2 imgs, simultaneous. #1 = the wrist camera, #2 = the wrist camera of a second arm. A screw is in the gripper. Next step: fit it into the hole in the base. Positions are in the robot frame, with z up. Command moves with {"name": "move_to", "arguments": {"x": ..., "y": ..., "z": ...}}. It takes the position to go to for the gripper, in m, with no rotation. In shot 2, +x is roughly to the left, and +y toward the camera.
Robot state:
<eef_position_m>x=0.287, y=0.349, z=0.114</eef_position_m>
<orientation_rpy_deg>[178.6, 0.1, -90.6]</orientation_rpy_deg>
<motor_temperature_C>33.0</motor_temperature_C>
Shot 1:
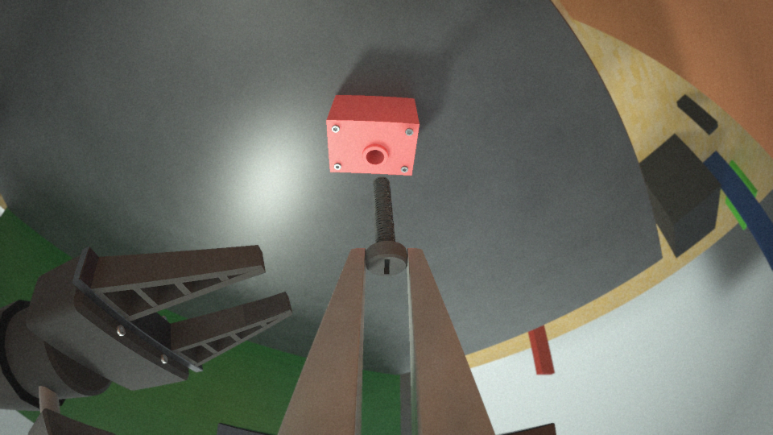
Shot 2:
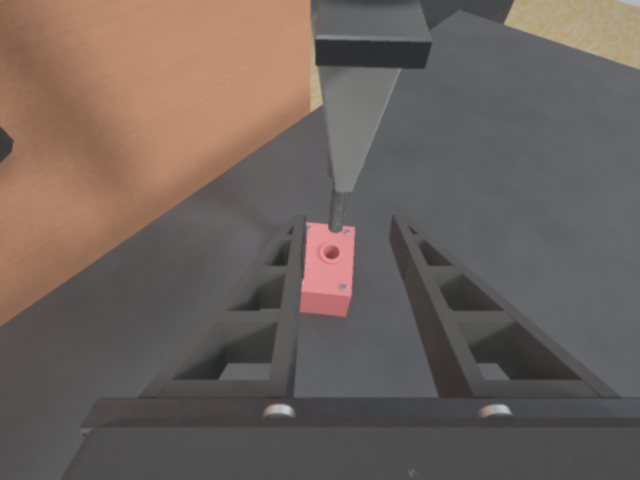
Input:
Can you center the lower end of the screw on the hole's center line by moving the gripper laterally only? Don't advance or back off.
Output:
{"name": "move_to", "arguments": {"x": 0.288, "y": 0.353, "z": 0.114}}
